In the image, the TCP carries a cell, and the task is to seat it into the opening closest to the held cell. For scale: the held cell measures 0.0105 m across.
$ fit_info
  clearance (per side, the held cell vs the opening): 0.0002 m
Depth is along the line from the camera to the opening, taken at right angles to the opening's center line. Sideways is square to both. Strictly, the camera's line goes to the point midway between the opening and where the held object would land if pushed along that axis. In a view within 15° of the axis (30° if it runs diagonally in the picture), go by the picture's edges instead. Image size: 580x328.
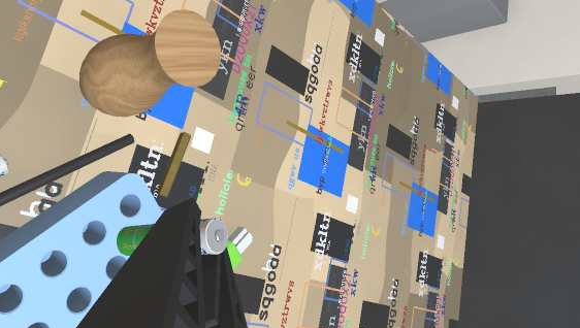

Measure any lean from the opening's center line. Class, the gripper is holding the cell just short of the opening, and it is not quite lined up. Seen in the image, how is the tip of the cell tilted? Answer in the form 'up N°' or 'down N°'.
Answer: down 15°

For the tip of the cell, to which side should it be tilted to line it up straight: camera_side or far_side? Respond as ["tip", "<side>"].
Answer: ["tip", "far_side"]

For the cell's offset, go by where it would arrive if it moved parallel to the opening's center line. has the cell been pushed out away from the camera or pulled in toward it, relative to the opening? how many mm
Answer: pulled in toward the camera, 4.1 mm

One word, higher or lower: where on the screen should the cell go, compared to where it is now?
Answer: lower

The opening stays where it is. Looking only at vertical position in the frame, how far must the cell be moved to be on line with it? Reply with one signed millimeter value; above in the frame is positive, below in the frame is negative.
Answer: -2.3 mm

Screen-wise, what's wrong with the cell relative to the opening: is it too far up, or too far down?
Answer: It's too far up on the screen.
